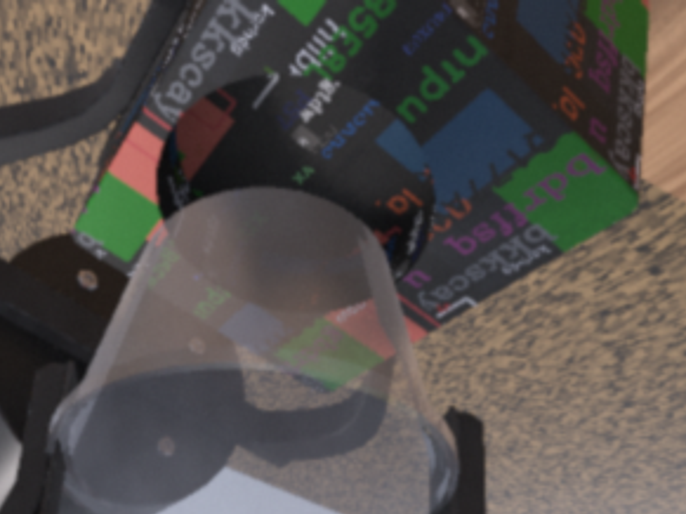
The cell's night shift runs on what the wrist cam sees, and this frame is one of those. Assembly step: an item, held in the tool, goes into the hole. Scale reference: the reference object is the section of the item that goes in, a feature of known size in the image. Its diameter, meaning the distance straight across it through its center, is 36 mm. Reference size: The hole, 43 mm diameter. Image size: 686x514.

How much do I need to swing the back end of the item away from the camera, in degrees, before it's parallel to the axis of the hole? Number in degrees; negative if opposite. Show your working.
If it were straight, the item would be seen about 49° from end-on
It's seen about 48° from end-on
Its back end leans 49 - 48 = 1° toward the camera, so its leading end points away from the camera
Answer: 1
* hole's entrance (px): (289, 214)
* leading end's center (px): (261, 292)
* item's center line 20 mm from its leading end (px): (251, 409)
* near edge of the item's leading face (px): (289, 189)
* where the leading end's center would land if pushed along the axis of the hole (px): (284, 210)
